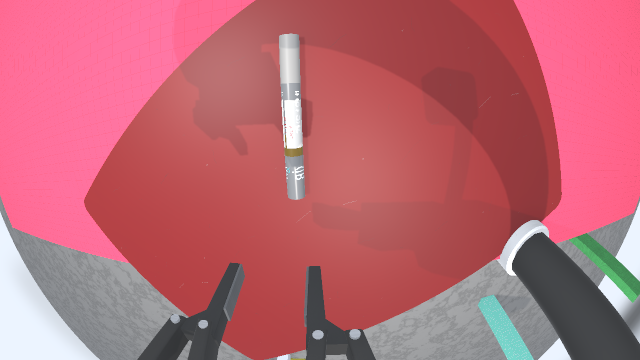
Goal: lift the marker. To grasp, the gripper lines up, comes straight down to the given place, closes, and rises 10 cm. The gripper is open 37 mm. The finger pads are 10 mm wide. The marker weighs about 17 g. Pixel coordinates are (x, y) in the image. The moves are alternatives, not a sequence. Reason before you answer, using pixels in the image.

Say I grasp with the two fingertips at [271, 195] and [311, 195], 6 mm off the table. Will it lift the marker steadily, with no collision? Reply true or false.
Way in: clear.
The fingers overlap it by 10 mm from their tips.
Width at the pads: 15 mm
Once gripped, the pads press on it head-on.
Weight: about 17 g
Center of mass: [292, 118], 69 mm horizontally from the middle of where it's gripped
The pads can hold that.
Answer: true

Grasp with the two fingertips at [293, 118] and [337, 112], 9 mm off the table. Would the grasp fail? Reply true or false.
Way in: a finger hits the marker at [290, 113].
Answer: true

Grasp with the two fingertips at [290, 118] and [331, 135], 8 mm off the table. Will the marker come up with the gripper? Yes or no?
Way in: a finger hits the marker at [290, 115].
Answer: No

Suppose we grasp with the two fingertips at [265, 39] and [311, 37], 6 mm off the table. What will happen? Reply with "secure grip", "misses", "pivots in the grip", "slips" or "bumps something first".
Way in: clear.
The fingers overlap it by 10 mm from their tips.
Width at the pads: 15 mm
Once gripped, the pads press on it head-on.
Weight: about 17 g
Center of mass: [292, 118], 68 mm horizontally from the middle of where it's gripped
The pads can hold that.
Answer: secure grip

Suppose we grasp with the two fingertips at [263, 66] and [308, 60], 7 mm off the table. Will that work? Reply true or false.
Way in: clear.
The fingers overlap it by 9 mm from their tips.
Width at the pads: 15 mm
Once gripped, the pads press on it head-on.
Weight: about 17 g
Center of mass: [292, 118], 47 mm horizontally from the middle of where it's gripped
The pads can hold that.
Answer: true
